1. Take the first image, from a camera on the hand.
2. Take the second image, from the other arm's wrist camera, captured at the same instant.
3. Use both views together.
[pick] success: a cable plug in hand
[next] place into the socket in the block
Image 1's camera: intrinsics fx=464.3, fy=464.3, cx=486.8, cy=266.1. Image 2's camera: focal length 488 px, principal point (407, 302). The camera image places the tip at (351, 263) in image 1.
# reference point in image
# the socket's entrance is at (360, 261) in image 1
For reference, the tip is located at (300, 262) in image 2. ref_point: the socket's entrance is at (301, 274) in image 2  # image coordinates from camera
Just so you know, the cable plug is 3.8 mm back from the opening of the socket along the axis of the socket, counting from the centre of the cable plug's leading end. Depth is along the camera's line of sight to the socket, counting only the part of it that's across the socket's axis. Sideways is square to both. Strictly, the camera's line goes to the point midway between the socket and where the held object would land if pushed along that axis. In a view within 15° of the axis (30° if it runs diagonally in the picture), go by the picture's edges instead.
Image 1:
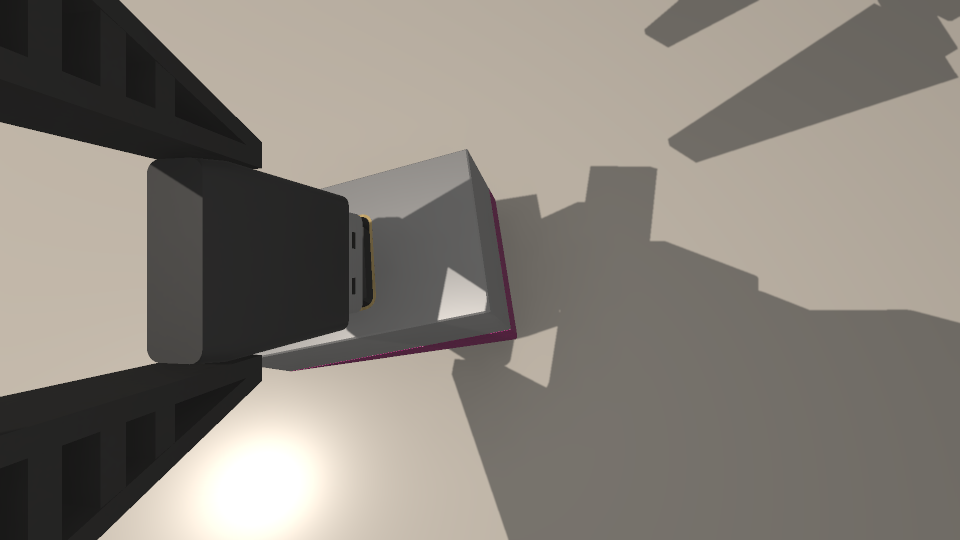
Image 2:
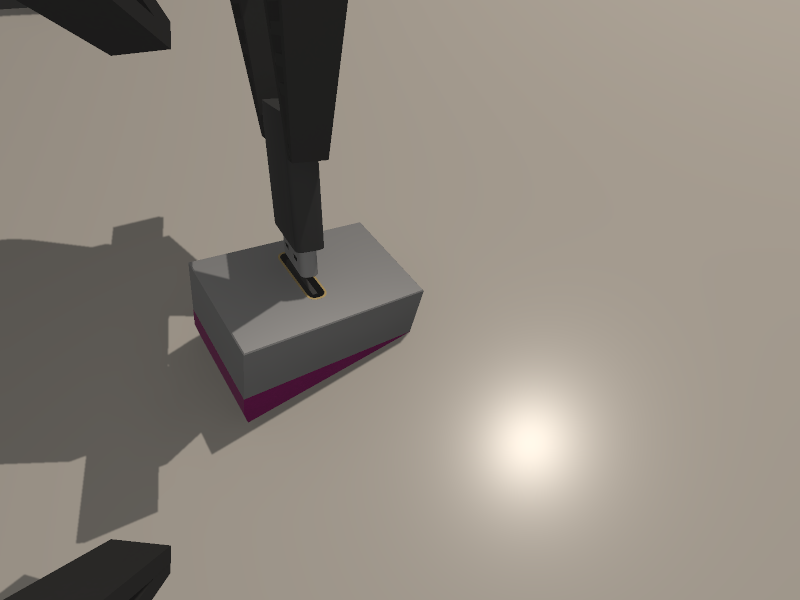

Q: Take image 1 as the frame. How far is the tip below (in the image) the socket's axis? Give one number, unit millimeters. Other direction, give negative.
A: 1.6
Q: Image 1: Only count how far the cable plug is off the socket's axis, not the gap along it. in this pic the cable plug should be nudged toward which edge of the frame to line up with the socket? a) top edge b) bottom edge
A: a
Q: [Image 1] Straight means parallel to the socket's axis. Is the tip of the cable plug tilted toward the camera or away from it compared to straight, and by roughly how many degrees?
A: Away from the camera, 12.1°
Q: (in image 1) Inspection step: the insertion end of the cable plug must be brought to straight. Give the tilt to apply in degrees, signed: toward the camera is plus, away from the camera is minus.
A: 12.1°
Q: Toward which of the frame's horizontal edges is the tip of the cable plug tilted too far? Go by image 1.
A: Toward the top edge
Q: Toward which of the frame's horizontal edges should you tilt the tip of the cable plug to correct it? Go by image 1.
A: Toward the bottom edge
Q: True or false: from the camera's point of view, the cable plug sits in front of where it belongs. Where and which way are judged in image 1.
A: True
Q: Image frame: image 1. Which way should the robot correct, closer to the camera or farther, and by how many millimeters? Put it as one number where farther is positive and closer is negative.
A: +1.0 mm
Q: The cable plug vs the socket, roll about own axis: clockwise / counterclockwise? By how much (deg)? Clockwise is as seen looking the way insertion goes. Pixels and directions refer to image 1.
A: clockwise, 12.1°
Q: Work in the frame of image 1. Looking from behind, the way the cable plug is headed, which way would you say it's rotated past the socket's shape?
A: Clockwise.
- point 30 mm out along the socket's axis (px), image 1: (284, 214)
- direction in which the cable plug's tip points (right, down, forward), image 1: [0.19, 0.00, 0.98]
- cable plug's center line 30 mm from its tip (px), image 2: (293, 178)
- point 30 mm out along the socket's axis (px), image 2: (309, 203)
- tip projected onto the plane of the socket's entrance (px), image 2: (300, 270)
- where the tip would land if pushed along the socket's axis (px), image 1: (359, 268)
